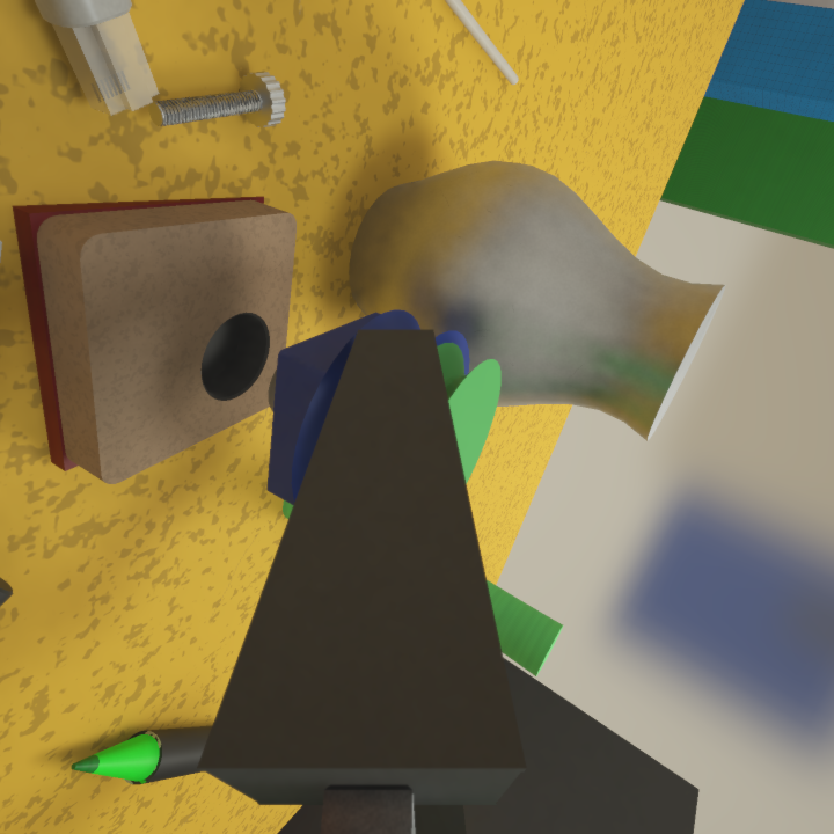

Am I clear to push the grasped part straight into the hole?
Yes. It's lined up and straight, so slide it straight in.
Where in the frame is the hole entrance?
(237, 357)
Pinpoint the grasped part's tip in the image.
(291, 382)
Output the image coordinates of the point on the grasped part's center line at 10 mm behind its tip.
(320, 396)
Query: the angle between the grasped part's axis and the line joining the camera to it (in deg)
58 degrees
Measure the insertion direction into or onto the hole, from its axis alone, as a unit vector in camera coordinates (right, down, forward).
[-0.86, -0.39, 0.33]
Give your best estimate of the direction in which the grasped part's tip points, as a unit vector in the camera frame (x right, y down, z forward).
[-0.86, -0.39, 0.33]
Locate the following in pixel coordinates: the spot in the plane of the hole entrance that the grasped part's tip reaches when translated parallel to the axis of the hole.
(238, 356)
